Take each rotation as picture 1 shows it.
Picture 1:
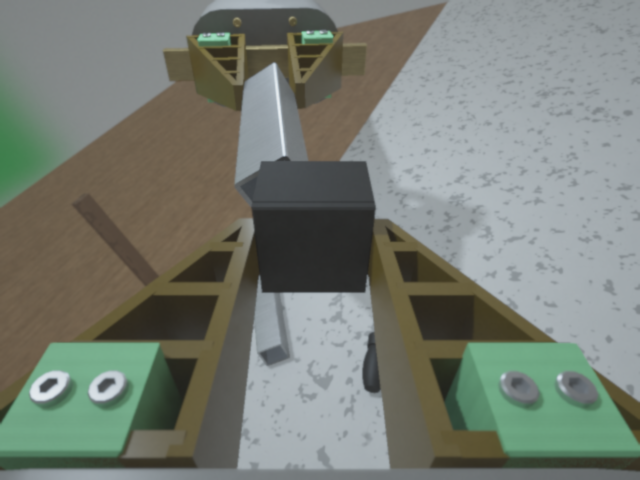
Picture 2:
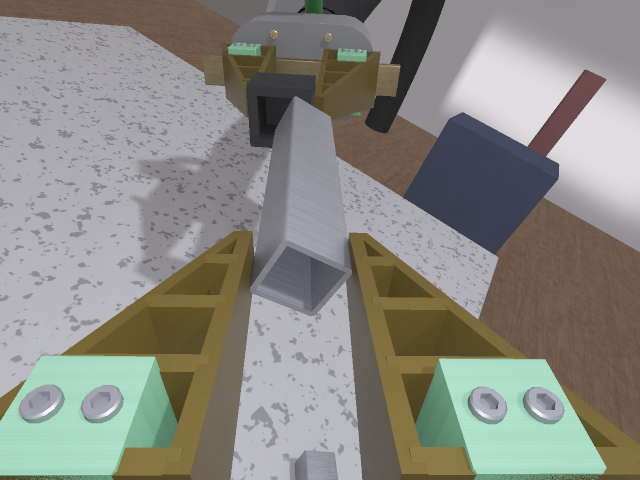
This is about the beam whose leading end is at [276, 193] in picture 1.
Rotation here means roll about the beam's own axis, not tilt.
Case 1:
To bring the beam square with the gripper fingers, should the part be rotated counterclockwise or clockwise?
clockwise
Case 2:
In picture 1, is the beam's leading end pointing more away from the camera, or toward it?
toward
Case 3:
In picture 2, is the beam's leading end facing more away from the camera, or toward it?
away
